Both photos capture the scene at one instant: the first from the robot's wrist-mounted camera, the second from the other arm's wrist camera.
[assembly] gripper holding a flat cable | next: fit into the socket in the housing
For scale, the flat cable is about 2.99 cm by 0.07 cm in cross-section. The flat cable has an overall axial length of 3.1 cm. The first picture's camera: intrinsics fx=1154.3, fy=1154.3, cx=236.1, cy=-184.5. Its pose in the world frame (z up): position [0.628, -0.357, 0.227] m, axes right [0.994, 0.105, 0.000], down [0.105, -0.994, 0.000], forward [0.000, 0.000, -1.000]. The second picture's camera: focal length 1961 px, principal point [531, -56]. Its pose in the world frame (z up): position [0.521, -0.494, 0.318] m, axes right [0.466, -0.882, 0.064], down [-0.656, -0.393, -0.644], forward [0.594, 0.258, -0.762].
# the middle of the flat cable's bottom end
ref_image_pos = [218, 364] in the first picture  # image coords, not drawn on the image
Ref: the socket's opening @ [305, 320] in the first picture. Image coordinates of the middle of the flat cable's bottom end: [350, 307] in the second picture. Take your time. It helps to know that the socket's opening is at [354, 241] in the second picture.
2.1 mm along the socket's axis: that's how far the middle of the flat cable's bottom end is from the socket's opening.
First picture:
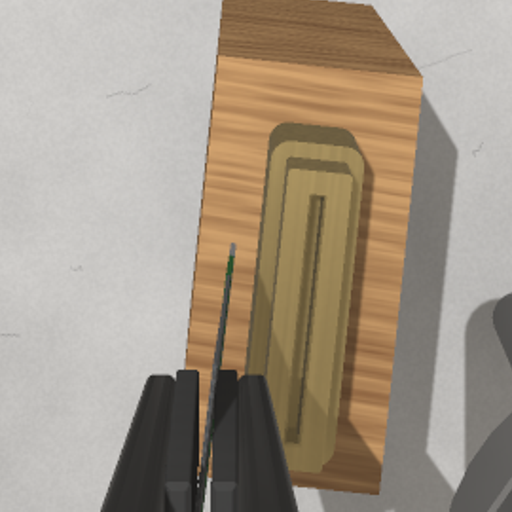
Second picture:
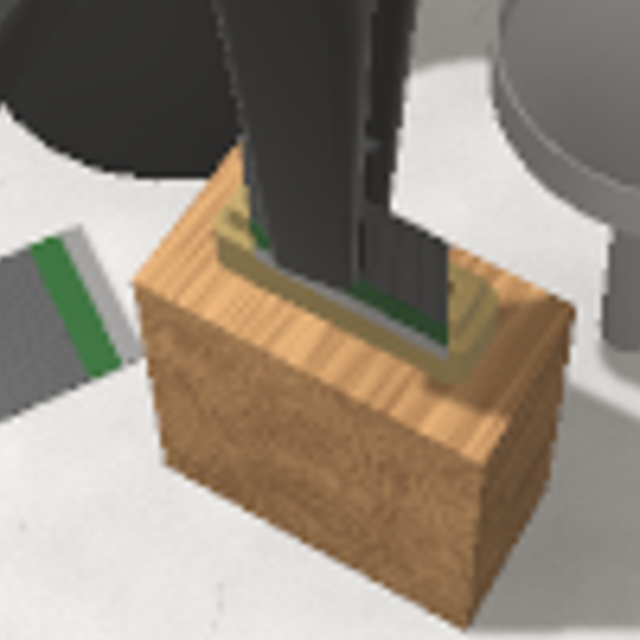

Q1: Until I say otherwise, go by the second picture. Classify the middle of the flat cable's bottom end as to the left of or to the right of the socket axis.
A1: left
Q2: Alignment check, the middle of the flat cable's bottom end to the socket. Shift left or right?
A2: right
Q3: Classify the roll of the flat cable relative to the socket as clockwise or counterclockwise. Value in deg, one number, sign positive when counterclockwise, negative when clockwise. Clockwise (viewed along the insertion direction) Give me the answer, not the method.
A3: -1
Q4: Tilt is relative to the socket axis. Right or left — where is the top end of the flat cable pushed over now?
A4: It is pushed over to the left.
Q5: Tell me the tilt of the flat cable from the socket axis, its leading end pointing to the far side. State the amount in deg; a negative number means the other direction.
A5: +3
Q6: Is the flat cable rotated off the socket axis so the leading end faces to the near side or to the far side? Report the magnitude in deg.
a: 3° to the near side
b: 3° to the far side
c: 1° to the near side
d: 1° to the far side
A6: b
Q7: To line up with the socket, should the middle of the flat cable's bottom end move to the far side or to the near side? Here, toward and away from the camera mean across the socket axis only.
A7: far side
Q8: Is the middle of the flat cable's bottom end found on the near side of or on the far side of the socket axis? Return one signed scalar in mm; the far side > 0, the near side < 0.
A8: -12
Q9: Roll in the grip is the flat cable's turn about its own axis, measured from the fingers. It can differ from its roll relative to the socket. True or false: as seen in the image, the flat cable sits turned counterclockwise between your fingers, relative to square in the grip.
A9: False
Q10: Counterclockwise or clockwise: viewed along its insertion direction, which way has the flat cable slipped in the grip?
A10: It has slipped clockwise in the grip.
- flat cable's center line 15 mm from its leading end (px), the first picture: [209, 428]
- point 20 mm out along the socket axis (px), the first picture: [316, 402]
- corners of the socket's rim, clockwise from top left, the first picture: [311, 196], [324, 198], [298, 445], [285, 443]
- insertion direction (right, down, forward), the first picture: [0.00, 0.00, 1.00]
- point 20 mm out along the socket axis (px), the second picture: [354, 159]
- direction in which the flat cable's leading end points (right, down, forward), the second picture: [-0.04, 0.61, 0.79]
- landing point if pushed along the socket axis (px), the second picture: [350, 315]
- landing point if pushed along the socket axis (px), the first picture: [219, 356]
